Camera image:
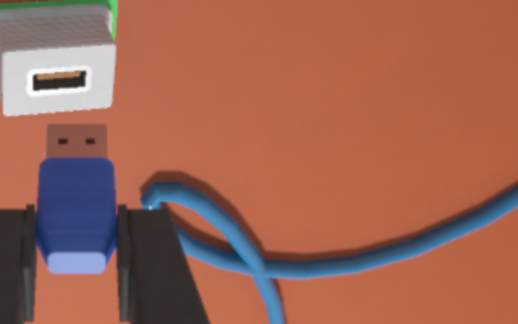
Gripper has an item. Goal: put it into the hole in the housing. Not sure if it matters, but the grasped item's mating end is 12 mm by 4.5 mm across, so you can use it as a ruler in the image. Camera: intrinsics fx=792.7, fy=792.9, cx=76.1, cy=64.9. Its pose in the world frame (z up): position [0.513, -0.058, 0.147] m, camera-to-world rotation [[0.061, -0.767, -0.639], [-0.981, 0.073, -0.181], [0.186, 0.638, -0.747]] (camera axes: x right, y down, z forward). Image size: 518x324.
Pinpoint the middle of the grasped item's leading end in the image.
(76, 132)

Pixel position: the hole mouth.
(59, 80)

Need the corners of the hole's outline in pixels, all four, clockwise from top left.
(32, 73), (87, 69), (85, 87), (31, 91)

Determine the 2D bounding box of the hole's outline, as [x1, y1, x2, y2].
[31, 69, 87, 91]

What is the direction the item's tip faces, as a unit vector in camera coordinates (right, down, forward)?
[0.00, -0.55, 0.83]

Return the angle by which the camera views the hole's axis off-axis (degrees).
36

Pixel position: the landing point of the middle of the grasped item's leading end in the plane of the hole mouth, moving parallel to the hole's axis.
(59, 76)

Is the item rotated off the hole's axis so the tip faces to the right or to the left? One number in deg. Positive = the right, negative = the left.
11

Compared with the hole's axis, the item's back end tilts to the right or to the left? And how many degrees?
11° left

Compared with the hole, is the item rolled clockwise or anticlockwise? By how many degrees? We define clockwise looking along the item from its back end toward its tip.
2° anticlockwise

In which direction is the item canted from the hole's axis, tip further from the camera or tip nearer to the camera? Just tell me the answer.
further

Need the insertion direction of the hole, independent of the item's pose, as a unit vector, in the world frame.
[-0.11, 0.00, -0.99]

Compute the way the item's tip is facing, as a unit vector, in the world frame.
[-0.11, -0.19, -0.98]

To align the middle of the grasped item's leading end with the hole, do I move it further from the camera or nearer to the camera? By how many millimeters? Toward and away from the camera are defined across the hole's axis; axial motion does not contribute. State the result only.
1.1 mm further

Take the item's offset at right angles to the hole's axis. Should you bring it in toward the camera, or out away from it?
Out away from it

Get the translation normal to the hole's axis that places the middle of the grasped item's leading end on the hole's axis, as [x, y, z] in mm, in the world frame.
[-1.2, 0.0, 0.1]

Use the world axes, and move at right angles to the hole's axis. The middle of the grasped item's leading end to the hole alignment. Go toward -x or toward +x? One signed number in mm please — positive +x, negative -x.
-1.2
